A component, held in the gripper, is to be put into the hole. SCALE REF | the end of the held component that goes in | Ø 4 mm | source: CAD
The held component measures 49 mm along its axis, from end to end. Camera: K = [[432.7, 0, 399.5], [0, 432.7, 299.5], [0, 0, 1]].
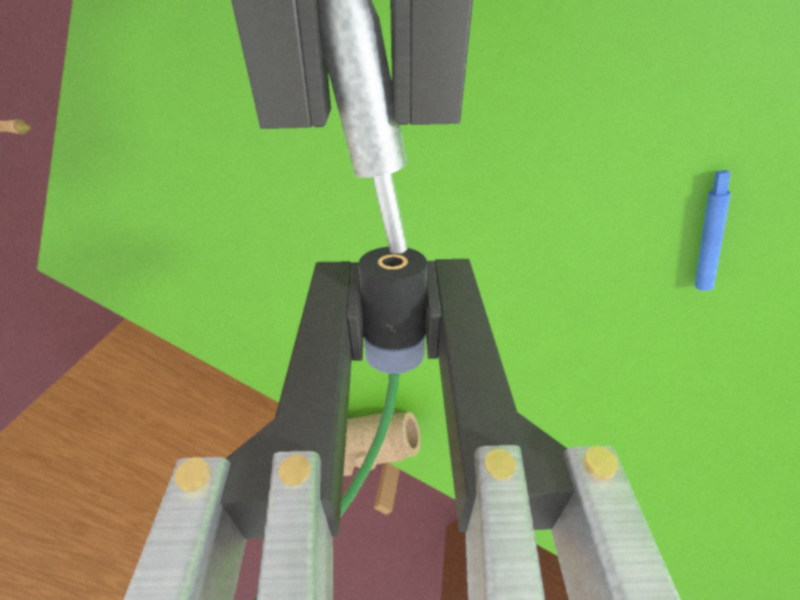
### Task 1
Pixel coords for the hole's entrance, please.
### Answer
(392, 261)

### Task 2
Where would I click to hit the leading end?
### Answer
(399, 251)

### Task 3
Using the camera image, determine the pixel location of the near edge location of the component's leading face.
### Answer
(399, 254)

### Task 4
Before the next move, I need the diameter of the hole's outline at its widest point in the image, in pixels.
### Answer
21 px

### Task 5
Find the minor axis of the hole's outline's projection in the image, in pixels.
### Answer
10 px

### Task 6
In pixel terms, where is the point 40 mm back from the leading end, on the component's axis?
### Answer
(351, 38)

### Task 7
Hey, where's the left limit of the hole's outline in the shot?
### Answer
(382, 261)

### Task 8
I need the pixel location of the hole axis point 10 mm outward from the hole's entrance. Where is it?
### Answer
(391, 219)

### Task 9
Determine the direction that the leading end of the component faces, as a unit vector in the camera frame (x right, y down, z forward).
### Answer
[0.20, 0.84, 0.51]

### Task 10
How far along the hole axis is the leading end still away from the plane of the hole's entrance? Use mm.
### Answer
3.2 mm

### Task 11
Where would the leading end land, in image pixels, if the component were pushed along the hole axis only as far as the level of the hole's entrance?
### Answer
(399, 264)

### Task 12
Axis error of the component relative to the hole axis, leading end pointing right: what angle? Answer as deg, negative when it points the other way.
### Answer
+10.8

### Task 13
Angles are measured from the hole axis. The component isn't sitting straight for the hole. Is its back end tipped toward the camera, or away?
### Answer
Away

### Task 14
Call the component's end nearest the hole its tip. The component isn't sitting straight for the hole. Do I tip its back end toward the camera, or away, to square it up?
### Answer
Toward
